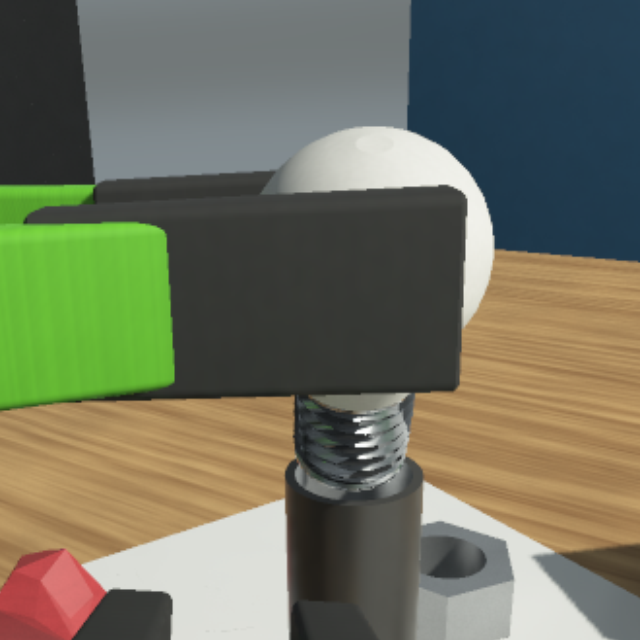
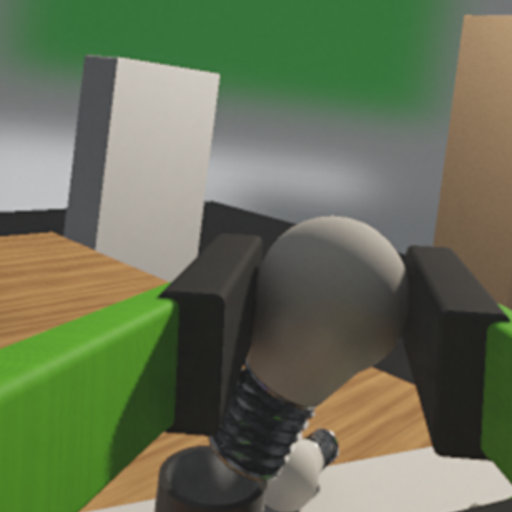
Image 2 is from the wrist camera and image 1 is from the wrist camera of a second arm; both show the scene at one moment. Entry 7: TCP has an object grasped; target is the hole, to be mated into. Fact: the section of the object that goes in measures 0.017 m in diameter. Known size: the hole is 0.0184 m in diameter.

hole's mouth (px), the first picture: [353, 473]
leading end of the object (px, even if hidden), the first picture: [349, 451]
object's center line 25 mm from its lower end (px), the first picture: [359, 322]
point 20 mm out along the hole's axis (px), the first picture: [354, 353]
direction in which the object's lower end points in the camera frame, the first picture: [0.08, 0.70, 0.71]
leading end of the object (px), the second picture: [242, 451]
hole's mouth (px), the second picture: [213, 475]
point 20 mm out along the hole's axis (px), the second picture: [226, 376]
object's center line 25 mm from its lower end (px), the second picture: [304, 341]
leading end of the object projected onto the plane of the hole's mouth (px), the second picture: [238, 482]
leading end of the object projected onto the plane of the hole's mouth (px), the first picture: [348, 488]
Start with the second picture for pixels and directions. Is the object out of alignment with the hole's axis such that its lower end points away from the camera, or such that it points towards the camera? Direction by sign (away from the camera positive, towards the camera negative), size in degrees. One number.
1
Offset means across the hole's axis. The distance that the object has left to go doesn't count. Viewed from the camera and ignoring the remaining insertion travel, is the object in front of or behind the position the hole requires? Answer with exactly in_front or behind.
in_front
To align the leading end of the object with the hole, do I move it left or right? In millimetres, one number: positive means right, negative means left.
-5
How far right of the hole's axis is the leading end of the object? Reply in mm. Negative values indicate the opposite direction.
5
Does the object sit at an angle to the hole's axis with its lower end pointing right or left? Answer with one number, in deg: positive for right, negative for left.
-22
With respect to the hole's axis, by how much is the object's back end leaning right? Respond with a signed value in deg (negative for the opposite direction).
22
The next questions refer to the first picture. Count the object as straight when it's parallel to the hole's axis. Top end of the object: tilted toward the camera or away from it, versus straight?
Toward
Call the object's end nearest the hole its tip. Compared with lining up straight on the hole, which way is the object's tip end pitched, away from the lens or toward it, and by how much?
Away from the lens, 22°
